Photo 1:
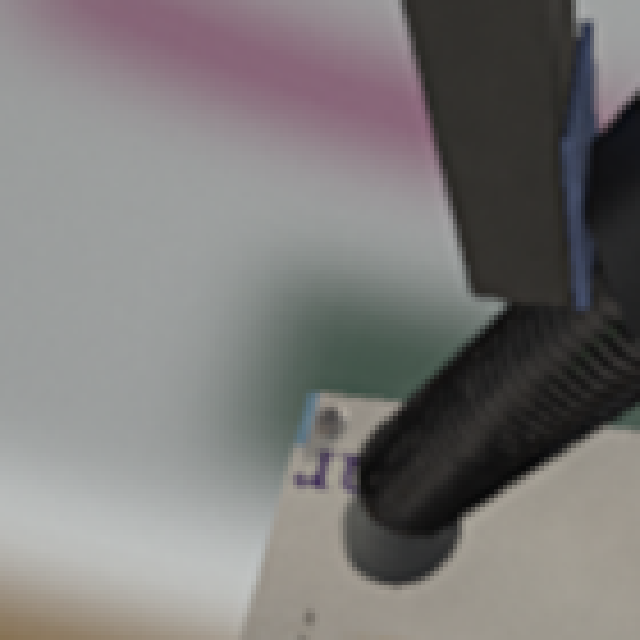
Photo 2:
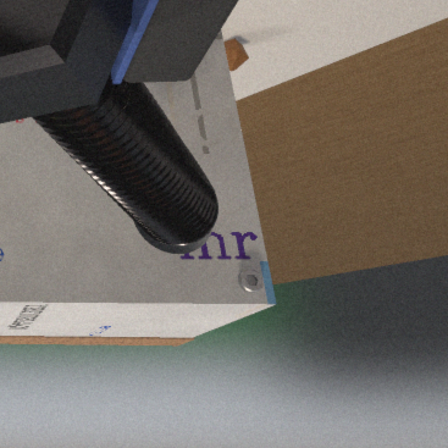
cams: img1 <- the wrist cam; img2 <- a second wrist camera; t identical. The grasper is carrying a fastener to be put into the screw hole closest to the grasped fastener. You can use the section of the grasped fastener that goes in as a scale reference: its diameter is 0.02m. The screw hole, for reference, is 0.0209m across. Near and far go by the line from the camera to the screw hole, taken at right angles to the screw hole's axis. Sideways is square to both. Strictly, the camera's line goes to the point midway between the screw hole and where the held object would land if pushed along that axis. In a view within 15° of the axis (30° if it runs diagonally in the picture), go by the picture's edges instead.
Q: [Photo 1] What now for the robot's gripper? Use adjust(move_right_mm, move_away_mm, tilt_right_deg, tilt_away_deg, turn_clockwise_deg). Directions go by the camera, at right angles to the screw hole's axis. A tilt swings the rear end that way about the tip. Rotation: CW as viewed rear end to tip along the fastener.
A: adjust(-4.0, -0.3, -21, 18, 0)
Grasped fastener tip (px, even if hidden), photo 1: (410, 479)
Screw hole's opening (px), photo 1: (401, 526)
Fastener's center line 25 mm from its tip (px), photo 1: (464, 437)
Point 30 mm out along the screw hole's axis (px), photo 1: (372, 452)
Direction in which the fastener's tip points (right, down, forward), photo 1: [-0.40, 0.40, 0.82]
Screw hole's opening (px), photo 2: (172, 213)
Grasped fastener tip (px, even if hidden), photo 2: (177, 207)
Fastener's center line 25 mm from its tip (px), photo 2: (151, 175)
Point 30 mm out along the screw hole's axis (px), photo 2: (207, 181)
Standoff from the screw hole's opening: 15.4 mm
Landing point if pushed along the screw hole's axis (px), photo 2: (161, 222)
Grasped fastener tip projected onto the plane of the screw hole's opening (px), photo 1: (422, 515)
